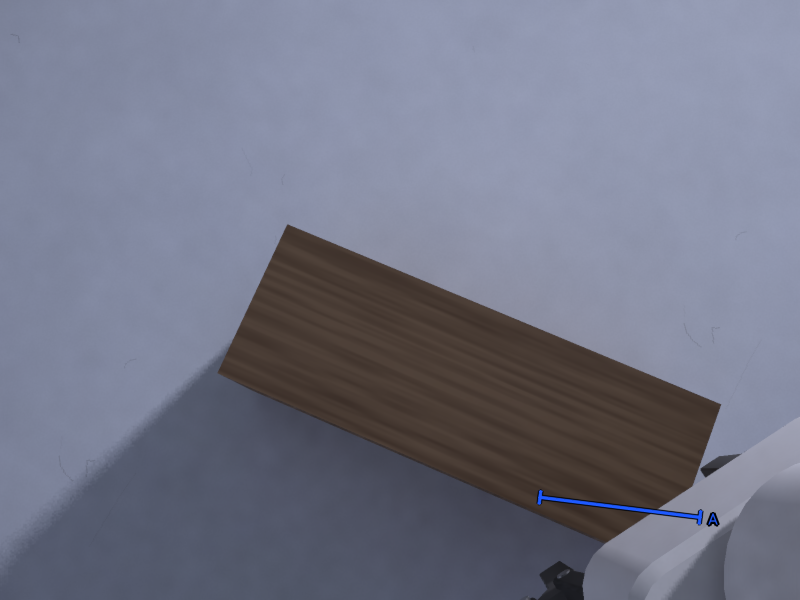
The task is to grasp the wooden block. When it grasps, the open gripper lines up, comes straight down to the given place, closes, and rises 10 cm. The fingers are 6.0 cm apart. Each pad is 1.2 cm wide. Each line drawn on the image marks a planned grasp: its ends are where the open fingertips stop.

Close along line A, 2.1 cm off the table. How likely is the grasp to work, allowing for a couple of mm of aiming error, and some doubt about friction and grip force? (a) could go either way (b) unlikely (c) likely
b
